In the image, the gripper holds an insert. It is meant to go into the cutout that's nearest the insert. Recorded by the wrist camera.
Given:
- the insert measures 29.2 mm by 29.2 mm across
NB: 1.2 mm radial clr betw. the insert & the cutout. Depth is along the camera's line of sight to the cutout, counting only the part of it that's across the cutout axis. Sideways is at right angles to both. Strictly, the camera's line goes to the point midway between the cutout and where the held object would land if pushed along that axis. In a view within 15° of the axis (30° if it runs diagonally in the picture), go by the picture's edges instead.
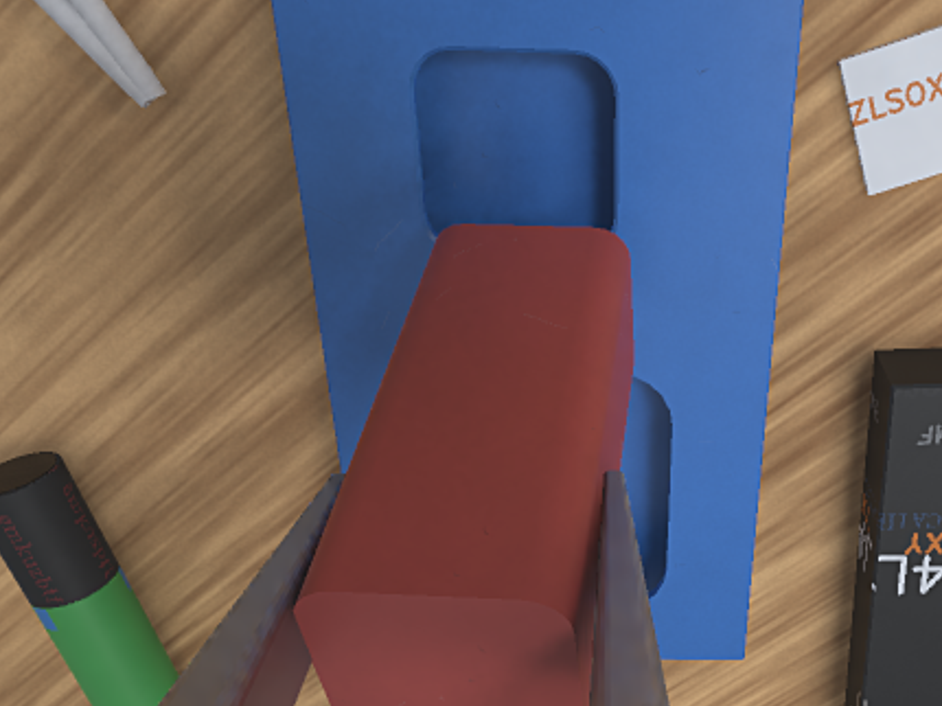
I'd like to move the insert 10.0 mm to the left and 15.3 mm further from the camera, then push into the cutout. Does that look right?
No. That move goes the wrong way. Tilt the insert's back end 15.3° nearer to the camera, pivoting on its leading end. Shift the insert 10.0 mm to the left and 15.3 mm nearer to the camera. Then guide it straight in.
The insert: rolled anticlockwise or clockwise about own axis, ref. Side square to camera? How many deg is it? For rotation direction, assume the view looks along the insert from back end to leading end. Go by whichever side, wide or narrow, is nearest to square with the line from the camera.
Anticlockwise, 16.4°
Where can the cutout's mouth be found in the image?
[516, 157]
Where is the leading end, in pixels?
[538, 309]
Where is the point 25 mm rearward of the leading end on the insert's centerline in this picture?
[511, 417]
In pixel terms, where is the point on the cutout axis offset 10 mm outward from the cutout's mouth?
[510, 173]
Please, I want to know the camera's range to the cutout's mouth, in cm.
18.1 cm
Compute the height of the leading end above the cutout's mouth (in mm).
20.8 mm
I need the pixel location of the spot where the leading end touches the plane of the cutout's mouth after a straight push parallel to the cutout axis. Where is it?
[548, 264]
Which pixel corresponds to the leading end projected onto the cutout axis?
[502, 193]
